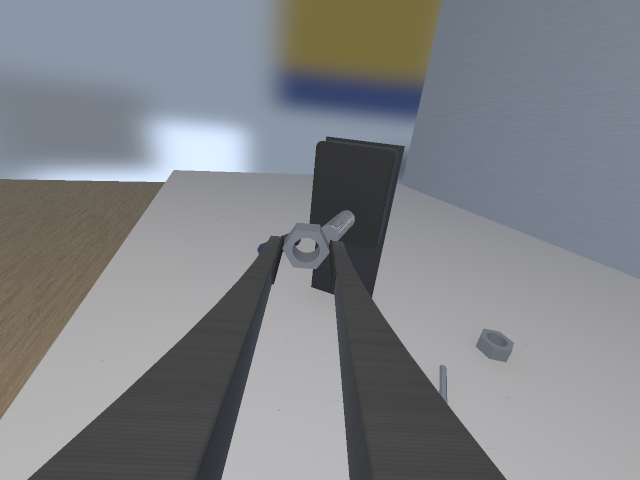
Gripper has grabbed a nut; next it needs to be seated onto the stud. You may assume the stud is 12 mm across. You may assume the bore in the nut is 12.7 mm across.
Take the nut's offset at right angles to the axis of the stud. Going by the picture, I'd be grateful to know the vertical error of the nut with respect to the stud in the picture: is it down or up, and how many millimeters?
Up, 3.3 mm
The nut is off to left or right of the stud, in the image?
Left
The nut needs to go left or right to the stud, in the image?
Right
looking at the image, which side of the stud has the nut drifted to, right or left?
left
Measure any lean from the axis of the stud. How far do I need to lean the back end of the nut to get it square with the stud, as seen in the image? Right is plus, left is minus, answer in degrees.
-23°
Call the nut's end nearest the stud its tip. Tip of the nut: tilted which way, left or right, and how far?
23° to the left
